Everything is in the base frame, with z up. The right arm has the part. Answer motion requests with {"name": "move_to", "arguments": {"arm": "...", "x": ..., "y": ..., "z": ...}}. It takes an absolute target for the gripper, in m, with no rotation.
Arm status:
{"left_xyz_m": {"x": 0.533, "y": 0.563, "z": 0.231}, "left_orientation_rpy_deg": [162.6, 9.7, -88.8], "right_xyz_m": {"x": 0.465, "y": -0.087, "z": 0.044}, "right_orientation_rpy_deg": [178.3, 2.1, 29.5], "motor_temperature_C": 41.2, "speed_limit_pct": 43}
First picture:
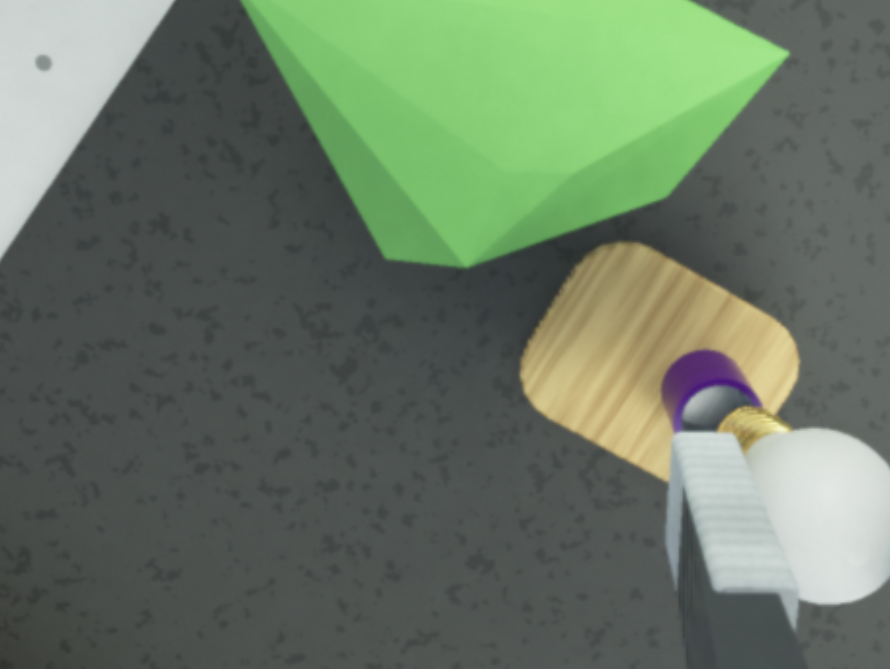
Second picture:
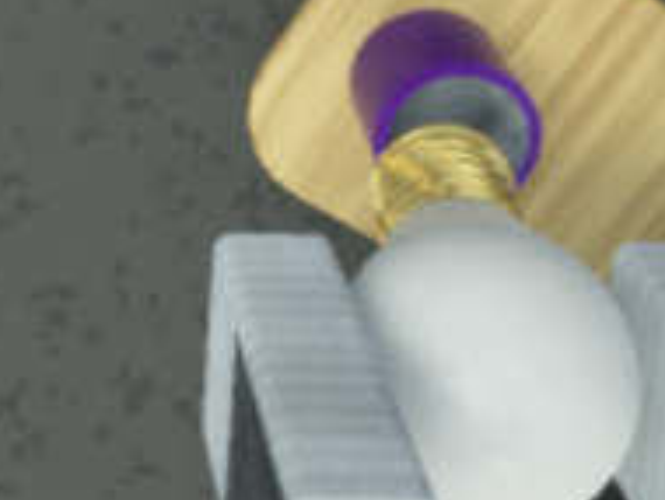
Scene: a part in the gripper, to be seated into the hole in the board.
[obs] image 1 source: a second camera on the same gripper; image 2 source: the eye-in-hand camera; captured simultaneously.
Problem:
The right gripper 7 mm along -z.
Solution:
{"name": "move_to", "arguments": {"arm": "right", "x": 0.465, "y": -0.087, "z": 0.037}}
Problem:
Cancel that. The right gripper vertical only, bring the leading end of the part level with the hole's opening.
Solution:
{"name": "move_to", "arguments": {"arm": "right", "x": 0.465, "y": -0.087, "z": 0.037}}
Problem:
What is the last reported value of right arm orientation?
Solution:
[178.3, 2.1, 29.5]
